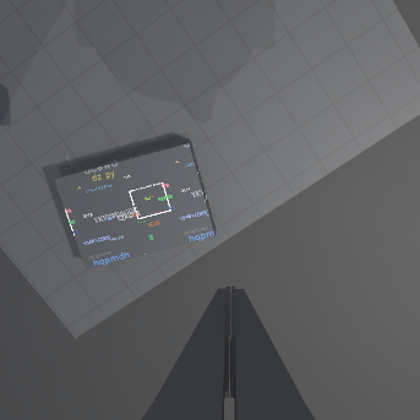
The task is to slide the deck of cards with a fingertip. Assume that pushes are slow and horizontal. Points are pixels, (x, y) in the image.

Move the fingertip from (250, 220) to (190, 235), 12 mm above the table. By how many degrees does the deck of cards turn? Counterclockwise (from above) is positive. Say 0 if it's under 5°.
-13
